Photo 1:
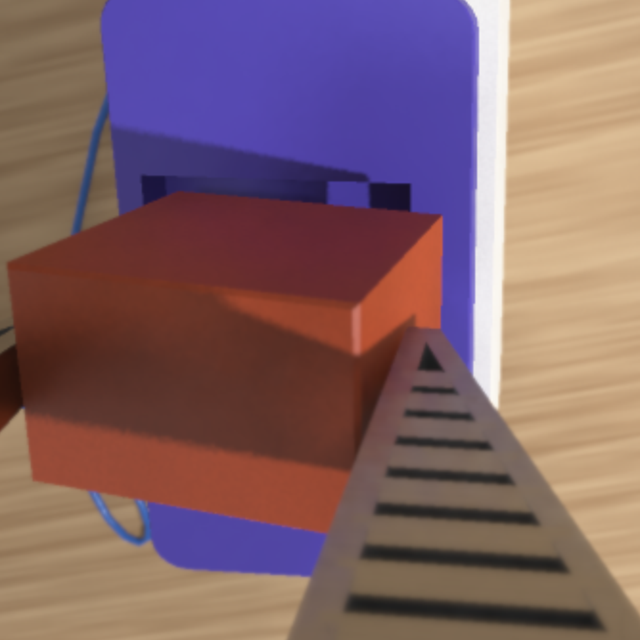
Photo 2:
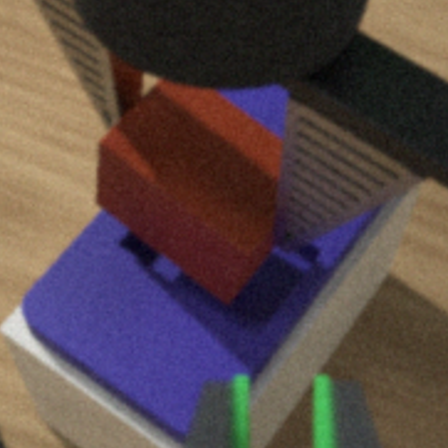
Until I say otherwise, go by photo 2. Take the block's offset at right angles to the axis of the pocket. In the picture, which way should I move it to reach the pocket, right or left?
right
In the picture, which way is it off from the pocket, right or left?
left
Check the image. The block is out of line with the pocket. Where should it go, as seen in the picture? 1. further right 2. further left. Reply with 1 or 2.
1
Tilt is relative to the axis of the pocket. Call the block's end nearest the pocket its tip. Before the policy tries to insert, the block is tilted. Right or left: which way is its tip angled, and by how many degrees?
Left, 7 degrees
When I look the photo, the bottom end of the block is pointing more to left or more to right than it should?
left
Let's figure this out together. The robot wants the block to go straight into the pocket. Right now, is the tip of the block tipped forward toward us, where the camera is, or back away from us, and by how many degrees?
Back away from us, 5 degrees.
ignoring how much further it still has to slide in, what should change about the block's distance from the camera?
make it closer
